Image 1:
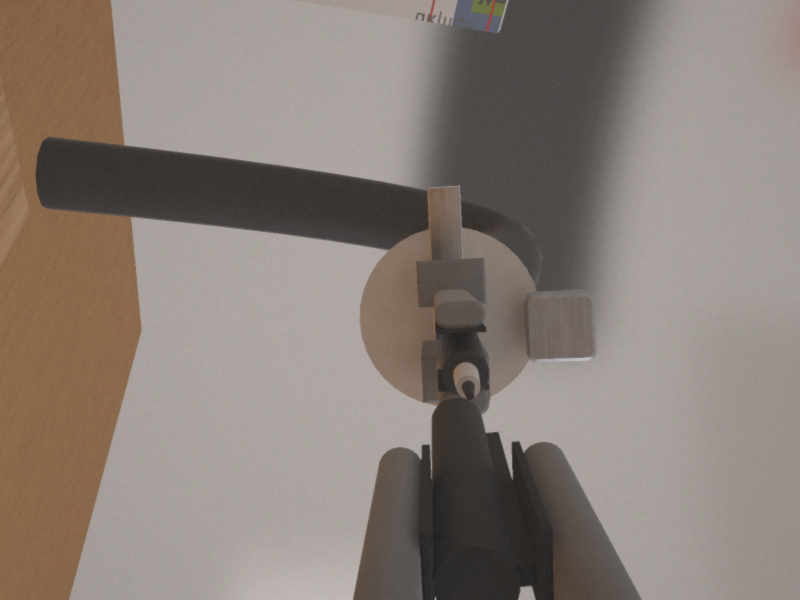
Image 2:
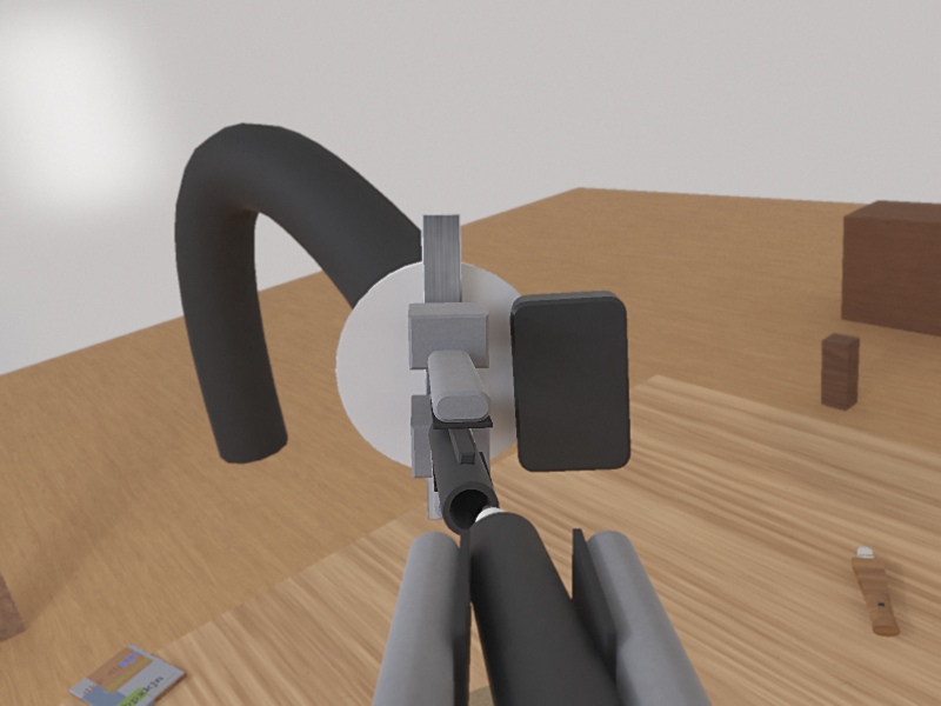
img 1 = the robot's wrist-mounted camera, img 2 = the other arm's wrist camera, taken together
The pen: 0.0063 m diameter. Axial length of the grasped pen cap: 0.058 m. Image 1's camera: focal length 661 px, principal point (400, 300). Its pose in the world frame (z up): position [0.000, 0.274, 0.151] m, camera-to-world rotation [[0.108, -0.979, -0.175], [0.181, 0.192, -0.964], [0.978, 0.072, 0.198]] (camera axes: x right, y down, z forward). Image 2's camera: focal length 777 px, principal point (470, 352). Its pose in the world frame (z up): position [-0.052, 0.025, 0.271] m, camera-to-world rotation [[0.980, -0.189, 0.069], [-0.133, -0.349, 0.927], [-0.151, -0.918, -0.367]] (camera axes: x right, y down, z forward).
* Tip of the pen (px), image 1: (470, 396)
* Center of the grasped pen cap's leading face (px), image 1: (456, 421)
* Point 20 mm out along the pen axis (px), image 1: (476, 428)
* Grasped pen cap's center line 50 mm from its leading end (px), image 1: (472, 551)
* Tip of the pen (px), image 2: (487, 510)
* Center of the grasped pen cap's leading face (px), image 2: (470, 509)
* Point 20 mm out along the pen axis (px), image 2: (475, 476)
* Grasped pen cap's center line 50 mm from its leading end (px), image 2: (451, 442)
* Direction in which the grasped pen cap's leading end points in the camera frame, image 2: [0.10, 0.14, -0.99]
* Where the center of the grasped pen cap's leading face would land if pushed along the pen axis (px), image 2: (476, 530)
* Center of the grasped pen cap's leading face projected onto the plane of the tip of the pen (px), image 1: (454, 404)

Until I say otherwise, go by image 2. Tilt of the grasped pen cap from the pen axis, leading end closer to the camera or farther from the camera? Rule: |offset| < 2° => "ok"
ok

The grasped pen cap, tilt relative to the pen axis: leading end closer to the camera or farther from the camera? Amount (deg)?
0°

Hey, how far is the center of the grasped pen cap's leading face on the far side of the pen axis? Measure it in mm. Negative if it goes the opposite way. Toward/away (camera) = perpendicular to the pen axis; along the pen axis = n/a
3

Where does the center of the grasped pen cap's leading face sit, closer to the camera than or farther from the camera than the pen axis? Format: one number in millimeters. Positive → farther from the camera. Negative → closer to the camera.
3

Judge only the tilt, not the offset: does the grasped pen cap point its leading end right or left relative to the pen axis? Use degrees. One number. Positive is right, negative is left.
0

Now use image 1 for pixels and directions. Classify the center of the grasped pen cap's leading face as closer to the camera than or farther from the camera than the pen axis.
Farther
